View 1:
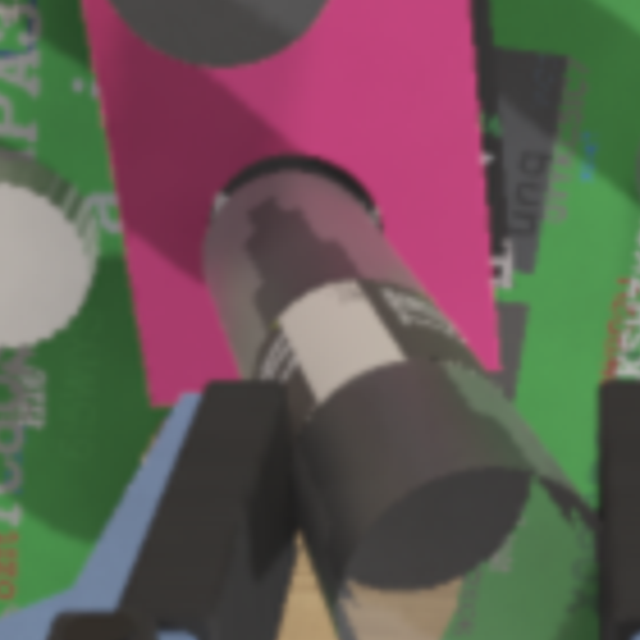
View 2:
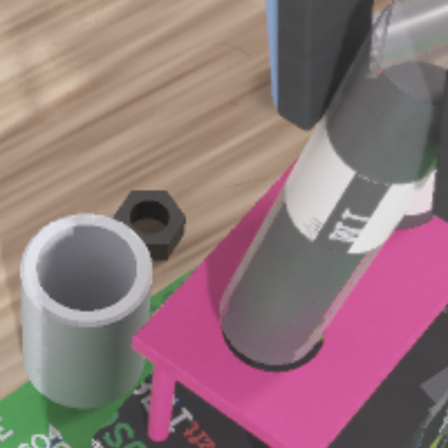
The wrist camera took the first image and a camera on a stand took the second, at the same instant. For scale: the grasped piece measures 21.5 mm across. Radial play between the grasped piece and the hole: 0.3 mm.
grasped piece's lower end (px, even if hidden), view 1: x=289, y=255

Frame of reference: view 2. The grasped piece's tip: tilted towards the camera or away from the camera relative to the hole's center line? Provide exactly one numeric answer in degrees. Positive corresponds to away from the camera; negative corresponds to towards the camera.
2

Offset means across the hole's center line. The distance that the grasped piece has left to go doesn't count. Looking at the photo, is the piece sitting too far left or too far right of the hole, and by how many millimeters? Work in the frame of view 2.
Too far left, 1.3 mm

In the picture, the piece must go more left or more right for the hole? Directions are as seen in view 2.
More right
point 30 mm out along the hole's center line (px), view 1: x=289, y=322
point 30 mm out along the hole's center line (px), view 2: x=288, y=251
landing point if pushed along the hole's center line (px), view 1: x=290, y=247
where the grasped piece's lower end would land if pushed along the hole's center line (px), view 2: x=266, y=327
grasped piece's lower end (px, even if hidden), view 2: x=268, y=319
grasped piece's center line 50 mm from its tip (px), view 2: x=339, y=205
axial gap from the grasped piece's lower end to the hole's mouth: 3.2 mm
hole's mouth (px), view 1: x=296, y=238
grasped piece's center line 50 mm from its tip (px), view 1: x=358, y=380
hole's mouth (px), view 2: x=273, y=326

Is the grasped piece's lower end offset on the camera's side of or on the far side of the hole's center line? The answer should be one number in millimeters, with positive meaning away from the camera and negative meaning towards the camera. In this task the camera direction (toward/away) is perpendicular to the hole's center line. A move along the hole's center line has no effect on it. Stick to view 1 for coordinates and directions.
1.2

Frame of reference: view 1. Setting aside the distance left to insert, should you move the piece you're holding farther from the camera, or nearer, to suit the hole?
Nearer
